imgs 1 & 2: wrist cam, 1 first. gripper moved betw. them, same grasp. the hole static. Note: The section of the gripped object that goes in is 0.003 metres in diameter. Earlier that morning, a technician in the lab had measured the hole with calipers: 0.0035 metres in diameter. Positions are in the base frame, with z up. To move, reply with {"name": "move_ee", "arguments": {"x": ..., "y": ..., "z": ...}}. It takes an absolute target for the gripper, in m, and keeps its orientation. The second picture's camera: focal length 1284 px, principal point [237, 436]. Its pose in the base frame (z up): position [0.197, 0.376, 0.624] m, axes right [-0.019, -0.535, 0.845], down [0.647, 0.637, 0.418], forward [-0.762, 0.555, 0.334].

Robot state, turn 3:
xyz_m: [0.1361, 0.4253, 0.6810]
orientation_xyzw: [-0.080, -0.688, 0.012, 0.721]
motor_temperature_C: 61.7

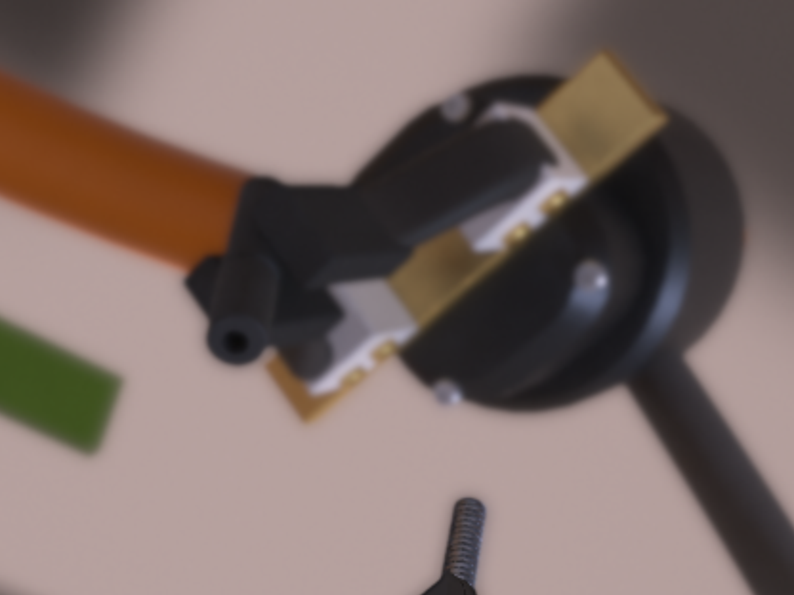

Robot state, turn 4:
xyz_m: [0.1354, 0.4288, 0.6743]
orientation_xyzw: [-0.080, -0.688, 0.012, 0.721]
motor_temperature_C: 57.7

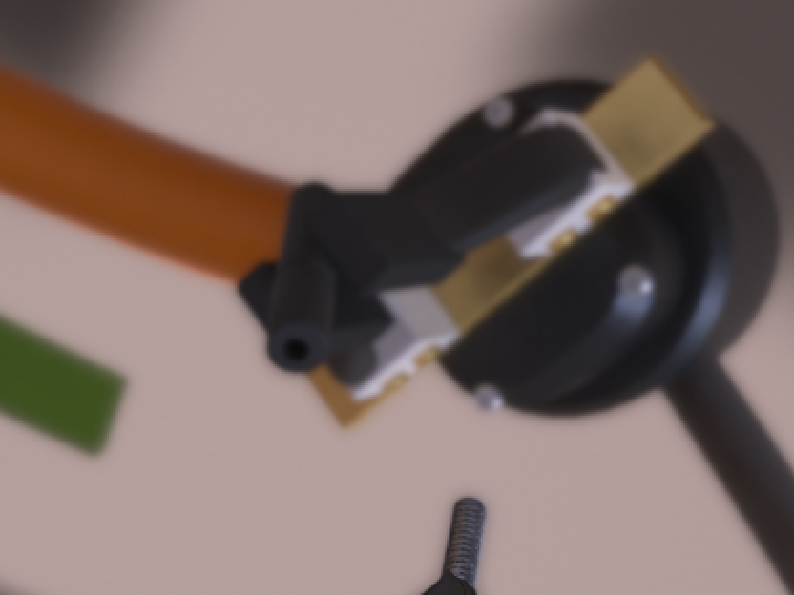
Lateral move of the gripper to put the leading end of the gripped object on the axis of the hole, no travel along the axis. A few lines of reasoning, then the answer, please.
Now at [0.1354, 0.4288, 0.6743]
Move by [-0.0004, 0.0263, -0.0039]
x: 0.1354 - 0.0004 = 0.1350
y: 0.4288 + 0.0263 = 0.4551
z: 0.6743 - 0.0039 = 0.6704
Answer: {"name": "move_ee", "arguments": {"x": 0.1350, "y": 0.4551, "z": 0.6704}}
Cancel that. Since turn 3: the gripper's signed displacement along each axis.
[-0.0007, 0.0035, -0.0067]
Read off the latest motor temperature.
57.7 C
